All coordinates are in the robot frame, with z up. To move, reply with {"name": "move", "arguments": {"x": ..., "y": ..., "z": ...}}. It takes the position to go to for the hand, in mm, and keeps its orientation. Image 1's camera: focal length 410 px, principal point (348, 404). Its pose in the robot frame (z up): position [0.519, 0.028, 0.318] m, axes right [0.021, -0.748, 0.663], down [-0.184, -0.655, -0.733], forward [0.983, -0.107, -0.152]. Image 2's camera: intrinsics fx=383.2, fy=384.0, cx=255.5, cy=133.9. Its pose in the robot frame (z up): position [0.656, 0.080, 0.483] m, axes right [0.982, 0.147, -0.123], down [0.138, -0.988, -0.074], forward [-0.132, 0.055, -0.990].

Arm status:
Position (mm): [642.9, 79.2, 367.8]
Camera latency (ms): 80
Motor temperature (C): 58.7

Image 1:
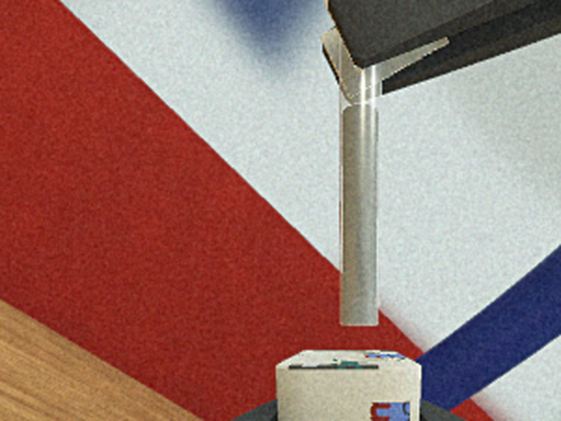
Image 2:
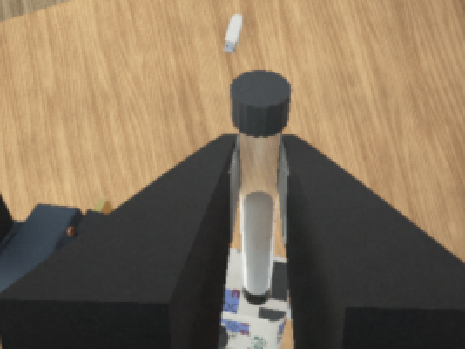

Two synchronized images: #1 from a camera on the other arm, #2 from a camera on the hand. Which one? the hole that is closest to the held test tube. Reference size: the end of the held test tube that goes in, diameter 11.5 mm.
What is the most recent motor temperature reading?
58.7 C
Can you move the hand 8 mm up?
{"name": "move", "arguments": {"x": 642.9, "y": 79.2, "z": 375.8}}
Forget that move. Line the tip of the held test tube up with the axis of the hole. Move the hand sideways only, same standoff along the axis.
{"name": "move", "arguments": {"x": 642.9, "y": 79.2, "z": 367.8}}
